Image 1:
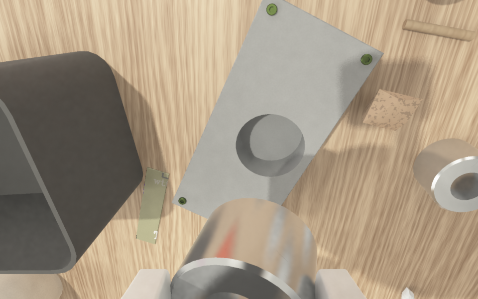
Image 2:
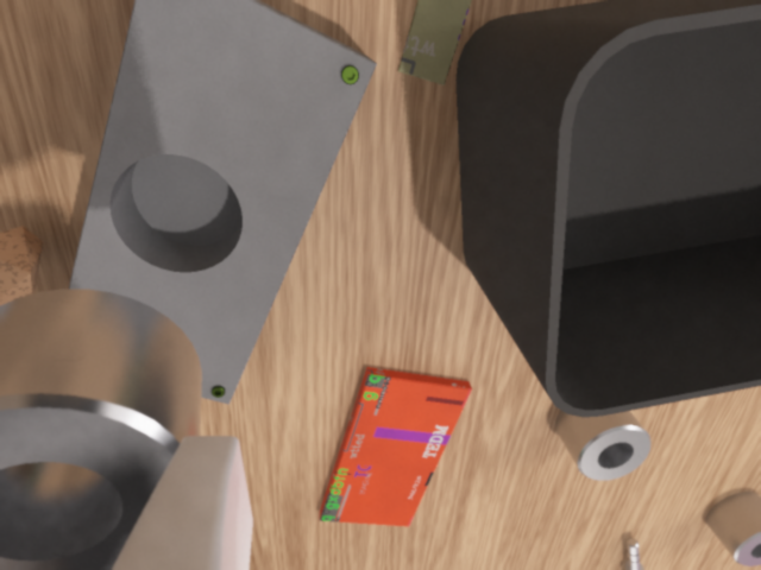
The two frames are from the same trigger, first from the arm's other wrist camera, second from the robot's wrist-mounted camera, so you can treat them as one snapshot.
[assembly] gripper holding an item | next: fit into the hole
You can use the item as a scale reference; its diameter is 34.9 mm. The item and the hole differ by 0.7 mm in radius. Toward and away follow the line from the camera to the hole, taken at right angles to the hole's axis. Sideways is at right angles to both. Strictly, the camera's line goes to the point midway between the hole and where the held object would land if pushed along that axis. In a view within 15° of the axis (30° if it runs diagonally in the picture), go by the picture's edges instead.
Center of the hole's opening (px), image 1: (269, 147)
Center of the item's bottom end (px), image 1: (258, 246)
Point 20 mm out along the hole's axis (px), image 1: (268, 164)
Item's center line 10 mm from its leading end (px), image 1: (250, 272)
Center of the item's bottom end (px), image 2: (86, 383)
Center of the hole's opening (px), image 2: (178, 217)
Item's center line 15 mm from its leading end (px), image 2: (63, 455)
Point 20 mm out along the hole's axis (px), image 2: (160, 245)
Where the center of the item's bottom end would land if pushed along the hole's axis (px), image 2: (184, 216)
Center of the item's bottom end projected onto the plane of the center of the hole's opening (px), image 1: (266, 146)
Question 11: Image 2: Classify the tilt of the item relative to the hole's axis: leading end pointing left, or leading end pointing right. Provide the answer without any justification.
Left
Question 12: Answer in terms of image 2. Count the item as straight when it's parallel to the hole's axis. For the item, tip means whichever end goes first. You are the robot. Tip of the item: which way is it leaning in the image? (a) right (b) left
b
